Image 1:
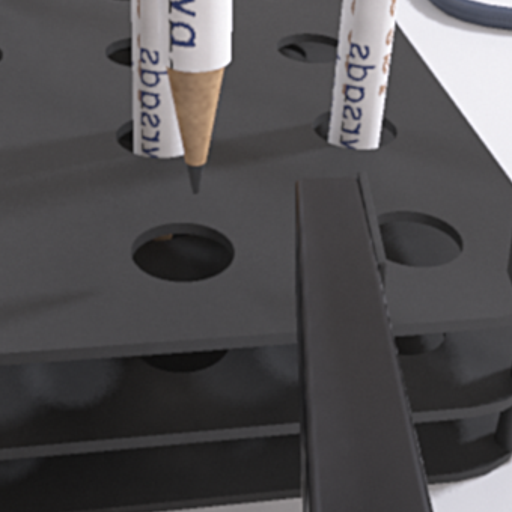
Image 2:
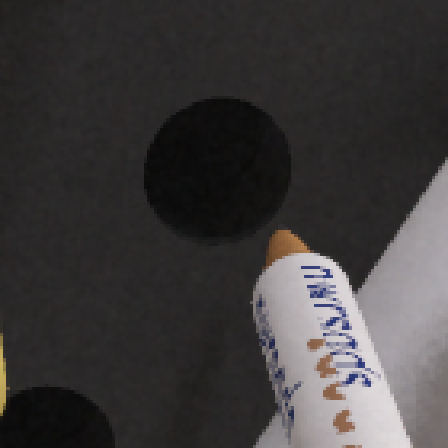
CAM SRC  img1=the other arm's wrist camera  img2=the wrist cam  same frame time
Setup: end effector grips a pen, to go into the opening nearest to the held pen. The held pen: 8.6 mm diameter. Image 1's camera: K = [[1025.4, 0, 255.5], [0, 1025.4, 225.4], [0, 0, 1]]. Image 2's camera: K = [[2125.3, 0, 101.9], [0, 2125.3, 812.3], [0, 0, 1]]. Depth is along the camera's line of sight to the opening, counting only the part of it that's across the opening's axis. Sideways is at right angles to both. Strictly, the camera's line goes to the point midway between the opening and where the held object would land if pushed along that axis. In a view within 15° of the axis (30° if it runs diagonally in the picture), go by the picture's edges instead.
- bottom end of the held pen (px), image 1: (195, 192)
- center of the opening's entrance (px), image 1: (182, 251)
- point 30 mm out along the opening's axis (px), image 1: (186, 52)
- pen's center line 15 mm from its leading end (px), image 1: (194, 86)
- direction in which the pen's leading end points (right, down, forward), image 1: [-0.03, 0.85, 0.53]
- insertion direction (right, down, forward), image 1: [-0.05, 0.83, 0.55]
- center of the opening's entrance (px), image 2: (217, 173)
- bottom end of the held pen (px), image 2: (277, 226)
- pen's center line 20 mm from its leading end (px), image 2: (303, 306)
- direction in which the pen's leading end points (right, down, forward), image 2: [-0.05, -0.57, 0.82]
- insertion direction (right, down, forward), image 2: [-0.09, -0.57, 0.82]
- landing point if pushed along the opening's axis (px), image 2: (258, 183)
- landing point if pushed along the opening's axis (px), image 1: (193, 267)

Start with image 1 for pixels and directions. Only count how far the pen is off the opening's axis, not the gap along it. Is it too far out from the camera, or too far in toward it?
Too far in toward the camera, 4 mm.

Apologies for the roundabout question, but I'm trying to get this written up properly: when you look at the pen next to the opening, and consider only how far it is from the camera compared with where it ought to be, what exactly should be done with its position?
Move it farther from the camera

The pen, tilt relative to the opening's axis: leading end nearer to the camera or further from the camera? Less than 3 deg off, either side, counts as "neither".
neither

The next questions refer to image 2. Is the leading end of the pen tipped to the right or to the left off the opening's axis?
right

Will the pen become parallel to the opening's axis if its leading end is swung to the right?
no
